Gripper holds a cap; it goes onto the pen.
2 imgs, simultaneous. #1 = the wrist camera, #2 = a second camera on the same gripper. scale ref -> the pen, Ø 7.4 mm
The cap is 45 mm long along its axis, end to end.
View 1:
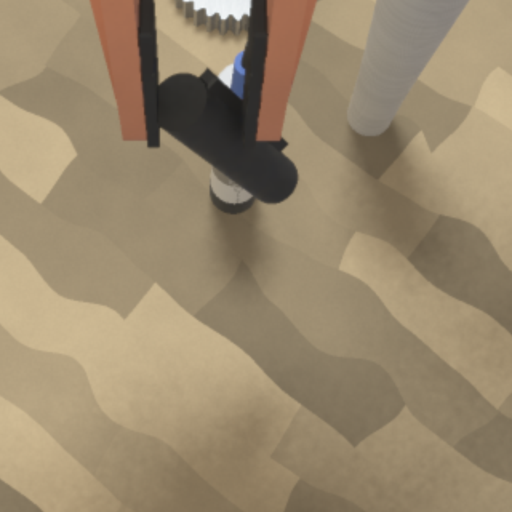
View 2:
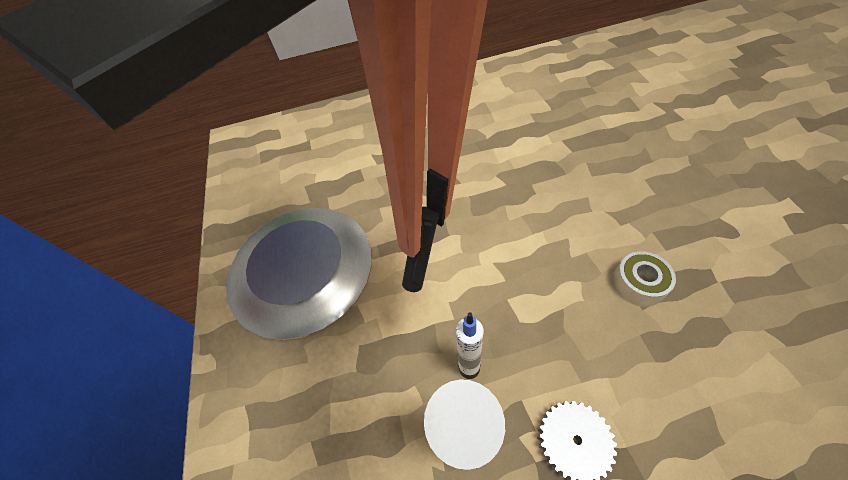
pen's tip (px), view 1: (250, 44)
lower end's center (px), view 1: (274, 179)
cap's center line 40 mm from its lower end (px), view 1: (191, 112)
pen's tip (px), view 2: (469, 314)
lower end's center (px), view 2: (412, 285)
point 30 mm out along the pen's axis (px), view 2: (470, 288)
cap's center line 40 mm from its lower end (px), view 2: (425, 222)
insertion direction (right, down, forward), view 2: [0.10, 0.55, 0.83]
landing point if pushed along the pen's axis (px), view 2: (412, 287)
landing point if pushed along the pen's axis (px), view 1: (273, 183)
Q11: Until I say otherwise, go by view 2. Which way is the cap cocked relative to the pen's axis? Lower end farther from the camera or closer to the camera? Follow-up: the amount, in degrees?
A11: closer, 19°
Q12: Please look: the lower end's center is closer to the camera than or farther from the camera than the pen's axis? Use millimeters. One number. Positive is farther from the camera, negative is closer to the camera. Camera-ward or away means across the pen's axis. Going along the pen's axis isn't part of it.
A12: +19.2
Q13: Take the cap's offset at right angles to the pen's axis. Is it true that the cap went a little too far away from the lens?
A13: Yes
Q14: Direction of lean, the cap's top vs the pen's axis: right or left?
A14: right
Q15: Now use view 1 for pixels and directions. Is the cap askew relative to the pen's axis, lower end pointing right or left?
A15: right
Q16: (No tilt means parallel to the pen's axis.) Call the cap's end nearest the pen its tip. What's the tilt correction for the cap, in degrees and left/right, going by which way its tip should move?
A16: 25° left
